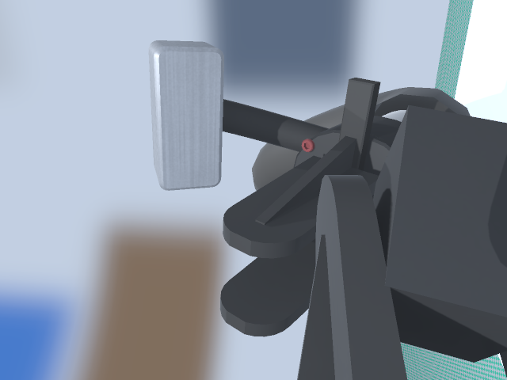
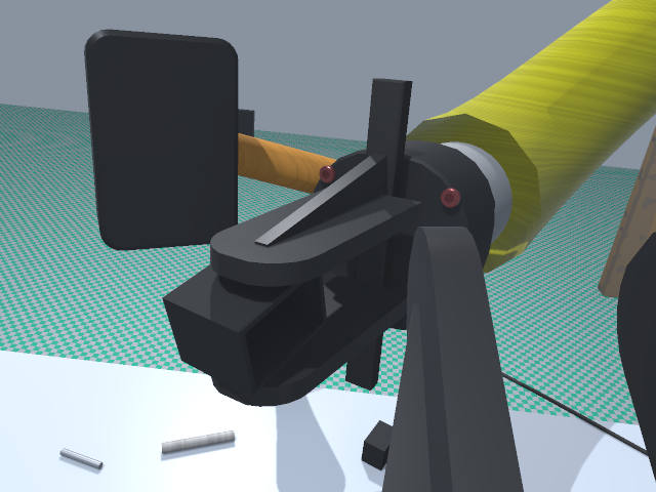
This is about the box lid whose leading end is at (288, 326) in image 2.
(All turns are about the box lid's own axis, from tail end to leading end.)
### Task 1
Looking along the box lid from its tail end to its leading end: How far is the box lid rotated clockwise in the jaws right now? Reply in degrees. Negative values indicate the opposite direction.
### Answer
15
